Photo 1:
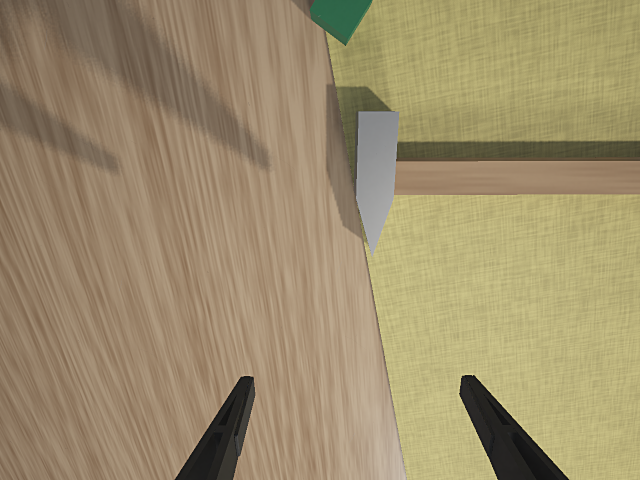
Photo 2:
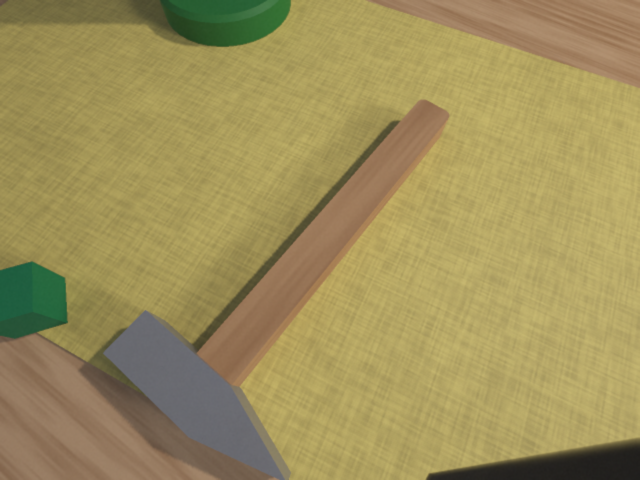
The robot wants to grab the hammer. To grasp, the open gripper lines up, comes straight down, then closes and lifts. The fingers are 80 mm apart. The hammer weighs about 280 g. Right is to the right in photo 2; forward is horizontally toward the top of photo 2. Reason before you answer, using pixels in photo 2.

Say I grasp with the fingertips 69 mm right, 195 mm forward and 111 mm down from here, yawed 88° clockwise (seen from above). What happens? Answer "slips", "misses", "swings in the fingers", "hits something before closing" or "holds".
Open fingertips: (364, 94) and (486, 157)
Their height above the table: 6 mm
Way in: clear.
The fingers overlap it by 11 mm from their tips.
Width at the pads: 19 mm
Once gripped, the pads press on it head-on.
Weight: about 280 g
Center of mass: (214, 364), 168 mm horizontally from the middle of where it's gripped
That's more twist than the pads can resist.
Answer: swings in the fingers
